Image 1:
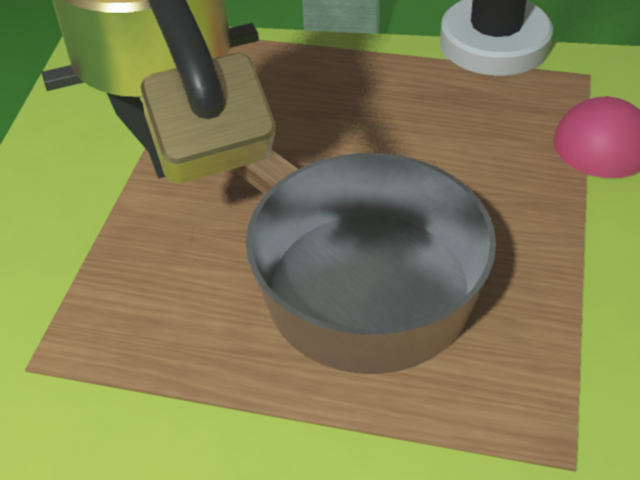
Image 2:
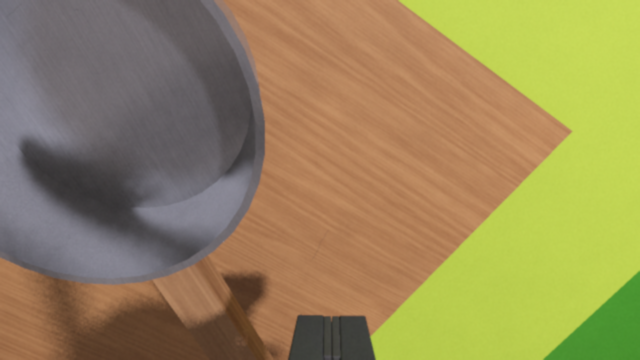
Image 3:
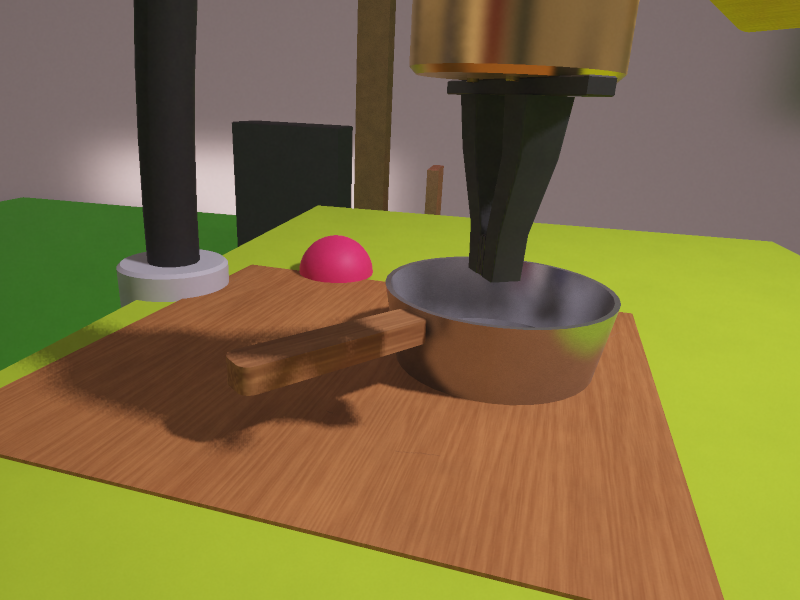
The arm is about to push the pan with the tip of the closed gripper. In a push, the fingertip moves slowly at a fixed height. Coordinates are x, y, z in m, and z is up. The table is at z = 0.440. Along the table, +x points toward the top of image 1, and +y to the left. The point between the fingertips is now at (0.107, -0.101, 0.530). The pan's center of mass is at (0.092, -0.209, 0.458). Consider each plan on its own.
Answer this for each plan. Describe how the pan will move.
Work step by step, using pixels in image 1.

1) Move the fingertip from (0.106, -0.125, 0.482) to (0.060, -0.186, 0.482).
Center of mass: (361, 264)
Path: (225, 223) to (323, 277)
Looking along the push, its line passes 0.039 m right of the center of mass.
Pushing on the right turns it counterclockwise.
Answer: It slides, and turns counterclockwise by about 35° (seen from above).

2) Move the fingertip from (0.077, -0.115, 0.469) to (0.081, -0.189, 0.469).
Center of mass: (361, 264)
Path: (207, 273) to (328, 266)
Looking along the push, its line passes 0.010 m right of the center of mass.
Pushing on the right turns it counterclockwise.
Answer: It slides, and turns counterclockwise by about 10° (seen from above).

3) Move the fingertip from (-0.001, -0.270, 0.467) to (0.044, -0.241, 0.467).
Center of mass: (361, 264)
Path: (480, 378) to (420, 314)
Looking along the push, its line passes 0.002 m right of the center of mass.
That leaves almost no lever to turn it.
Answer: It slides along with almost no turn.

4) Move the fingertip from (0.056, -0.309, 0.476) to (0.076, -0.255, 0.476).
Center of mass: (361, 264)
Path: (538, 285) to (440, 261)
Looking along the push, its line passes 0.001 m right of the center of mass.
That leaves almost no lever to turn it.
Answer: It slides along with almost no turn.
